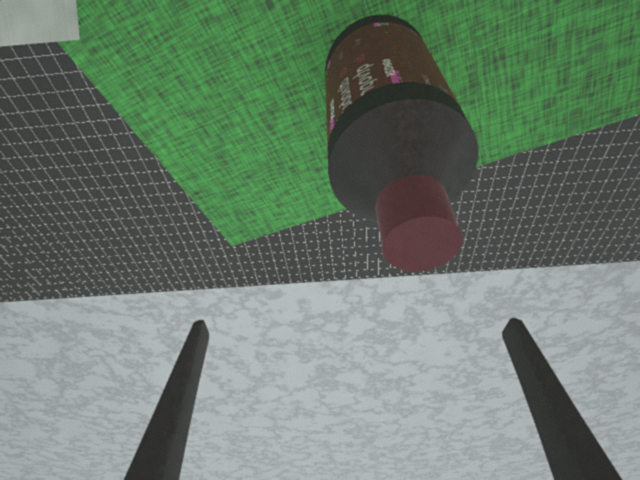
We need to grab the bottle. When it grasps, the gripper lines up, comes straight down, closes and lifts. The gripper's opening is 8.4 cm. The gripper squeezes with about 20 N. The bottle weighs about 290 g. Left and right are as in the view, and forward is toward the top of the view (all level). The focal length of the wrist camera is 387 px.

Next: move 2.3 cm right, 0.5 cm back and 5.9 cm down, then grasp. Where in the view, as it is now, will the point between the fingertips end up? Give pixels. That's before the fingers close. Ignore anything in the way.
[402, 204]

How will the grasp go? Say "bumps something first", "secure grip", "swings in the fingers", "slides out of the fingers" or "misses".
secure grip
